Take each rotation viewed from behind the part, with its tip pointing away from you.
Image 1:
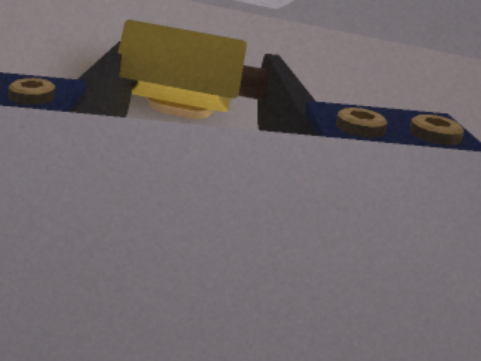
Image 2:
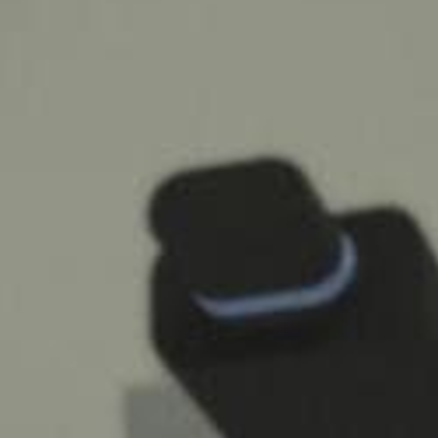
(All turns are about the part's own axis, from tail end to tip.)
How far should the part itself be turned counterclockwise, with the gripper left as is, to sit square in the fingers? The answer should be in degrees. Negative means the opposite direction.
6
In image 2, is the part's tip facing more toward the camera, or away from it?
Toward
